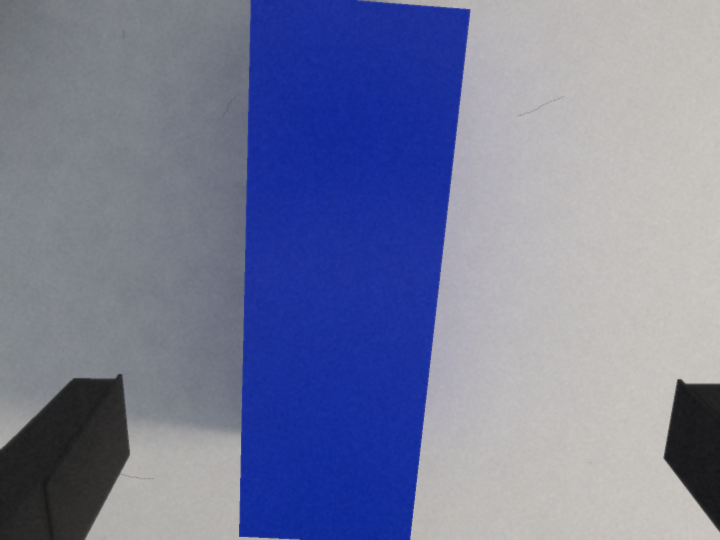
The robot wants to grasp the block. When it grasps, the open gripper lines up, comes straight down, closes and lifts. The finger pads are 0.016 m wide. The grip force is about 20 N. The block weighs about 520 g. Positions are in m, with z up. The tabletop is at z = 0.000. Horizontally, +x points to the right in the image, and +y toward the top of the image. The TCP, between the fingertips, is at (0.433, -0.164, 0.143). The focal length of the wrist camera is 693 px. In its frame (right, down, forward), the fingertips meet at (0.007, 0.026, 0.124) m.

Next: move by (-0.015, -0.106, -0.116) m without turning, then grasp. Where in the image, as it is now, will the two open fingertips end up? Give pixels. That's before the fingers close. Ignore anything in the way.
(208, 507) and (460, 508)

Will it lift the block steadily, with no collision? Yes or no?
No
